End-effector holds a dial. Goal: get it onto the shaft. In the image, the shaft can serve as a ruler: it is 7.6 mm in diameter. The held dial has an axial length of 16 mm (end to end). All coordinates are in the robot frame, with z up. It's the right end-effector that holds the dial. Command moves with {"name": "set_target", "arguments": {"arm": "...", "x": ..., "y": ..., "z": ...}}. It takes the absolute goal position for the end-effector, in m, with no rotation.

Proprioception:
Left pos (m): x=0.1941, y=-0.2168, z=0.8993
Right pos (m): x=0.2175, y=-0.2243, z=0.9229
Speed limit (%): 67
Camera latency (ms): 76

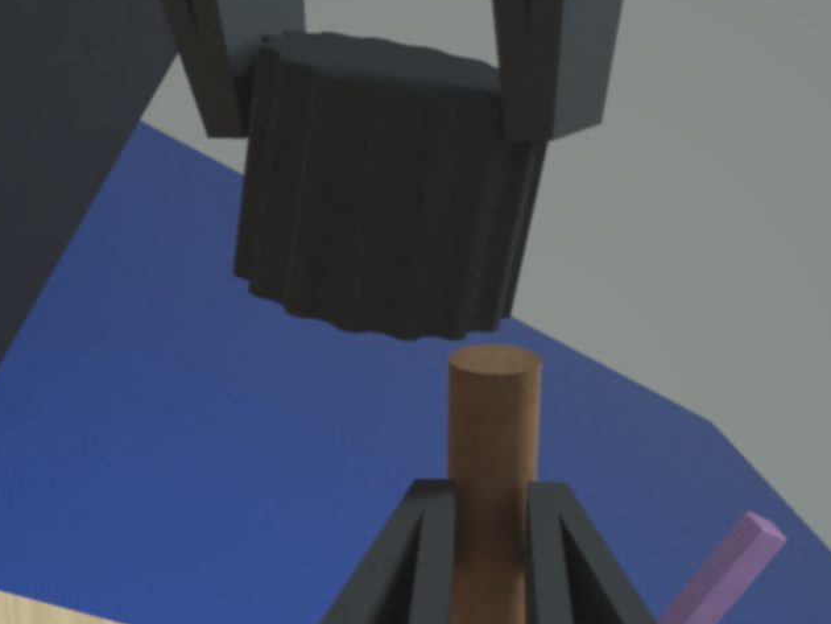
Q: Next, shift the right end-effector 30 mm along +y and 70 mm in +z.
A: {"name": "set_target", "arguments": {"arm": "right", "x": 0.2175, "y": -0.1943, "z": 0.9929}}
